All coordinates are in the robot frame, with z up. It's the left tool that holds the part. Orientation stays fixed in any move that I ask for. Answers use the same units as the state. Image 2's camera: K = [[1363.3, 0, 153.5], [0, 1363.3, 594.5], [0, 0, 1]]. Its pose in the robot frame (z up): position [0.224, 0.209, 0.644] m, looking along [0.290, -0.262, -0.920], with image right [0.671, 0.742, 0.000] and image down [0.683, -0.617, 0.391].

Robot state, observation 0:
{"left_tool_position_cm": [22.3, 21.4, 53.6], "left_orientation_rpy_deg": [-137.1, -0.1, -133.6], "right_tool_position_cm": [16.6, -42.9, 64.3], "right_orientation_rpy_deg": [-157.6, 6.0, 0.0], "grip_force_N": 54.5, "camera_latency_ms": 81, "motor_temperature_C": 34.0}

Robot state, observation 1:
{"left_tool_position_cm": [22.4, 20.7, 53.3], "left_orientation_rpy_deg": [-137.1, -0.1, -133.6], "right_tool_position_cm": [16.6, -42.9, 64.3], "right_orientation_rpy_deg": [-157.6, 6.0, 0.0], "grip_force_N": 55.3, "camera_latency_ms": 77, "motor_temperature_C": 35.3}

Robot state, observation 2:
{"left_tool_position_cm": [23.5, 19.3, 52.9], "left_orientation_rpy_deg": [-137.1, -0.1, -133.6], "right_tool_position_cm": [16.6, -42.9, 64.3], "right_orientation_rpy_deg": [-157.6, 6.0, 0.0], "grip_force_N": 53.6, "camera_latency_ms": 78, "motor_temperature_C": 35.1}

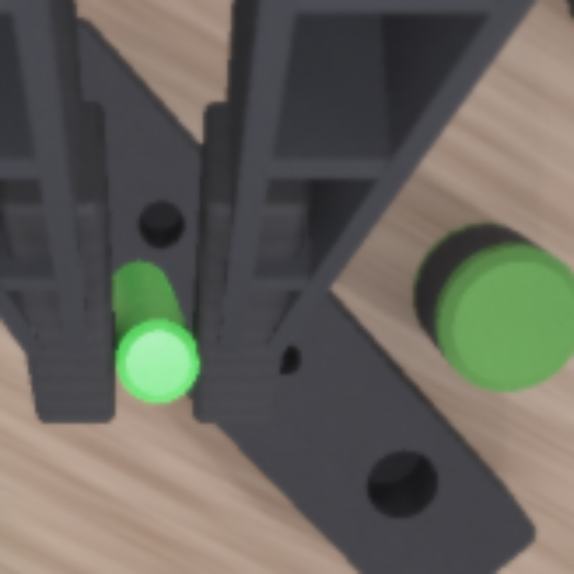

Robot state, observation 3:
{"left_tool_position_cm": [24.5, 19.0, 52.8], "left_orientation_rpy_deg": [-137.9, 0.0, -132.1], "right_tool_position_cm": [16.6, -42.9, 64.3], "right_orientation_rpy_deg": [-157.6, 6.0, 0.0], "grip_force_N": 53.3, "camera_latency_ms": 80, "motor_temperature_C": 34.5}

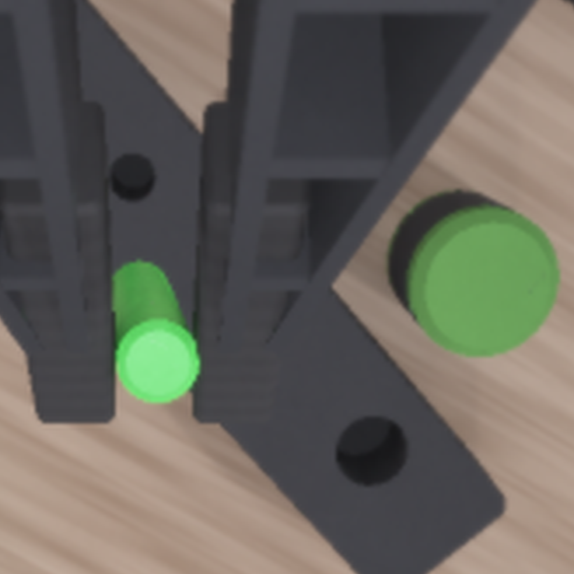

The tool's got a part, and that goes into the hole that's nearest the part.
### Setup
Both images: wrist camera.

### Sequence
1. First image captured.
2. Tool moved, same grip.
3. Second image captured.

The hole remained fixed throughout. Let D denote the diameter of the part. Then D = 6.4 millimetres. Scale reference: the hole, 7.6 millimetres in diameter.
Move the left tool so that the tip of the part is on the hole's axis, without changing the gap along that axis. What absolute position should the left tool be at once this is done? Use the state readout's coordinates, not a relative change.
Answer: [24.2, 19.0, 52.8]
